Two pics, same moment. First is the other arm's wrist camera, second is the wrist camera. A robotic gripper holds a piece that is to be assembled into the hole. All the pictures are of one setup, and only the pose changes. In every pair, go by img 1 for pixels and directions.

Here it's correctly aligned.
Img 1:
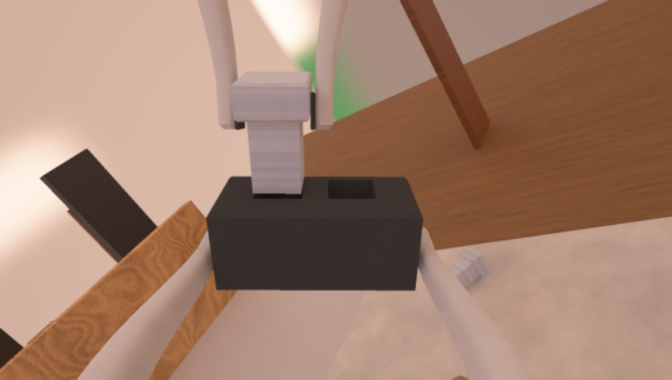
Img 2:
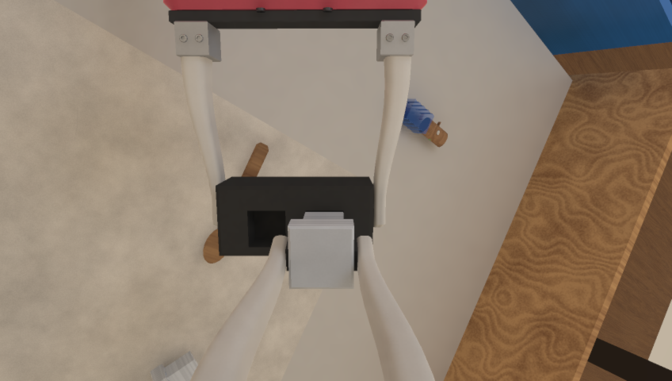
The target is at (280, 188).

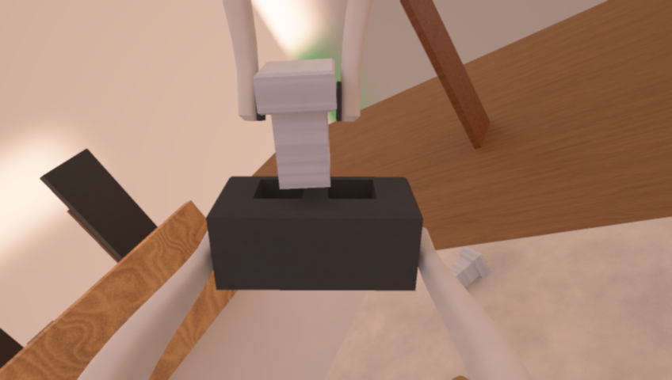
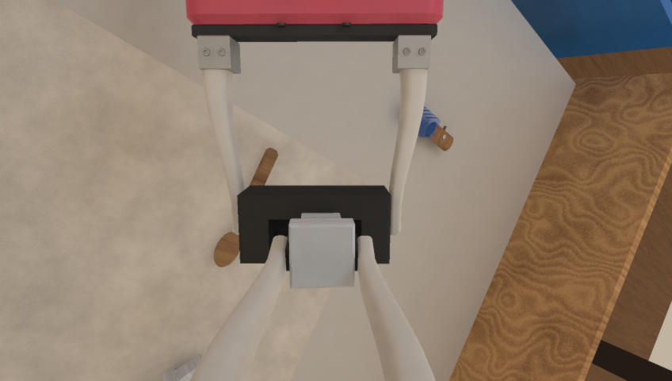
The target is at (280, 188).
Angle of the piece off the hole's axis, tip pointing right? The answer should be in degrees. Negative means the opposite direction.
3

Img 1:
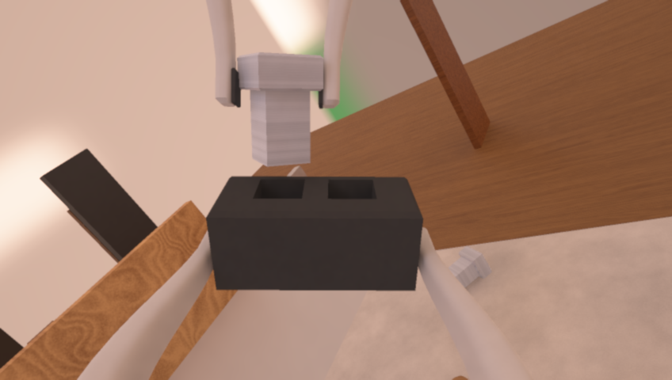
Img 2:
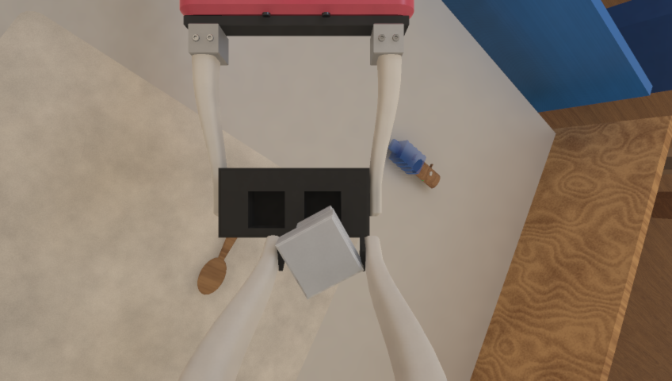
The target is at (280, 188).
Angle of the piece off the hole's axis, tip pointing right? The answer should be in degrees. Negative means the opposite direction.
-2
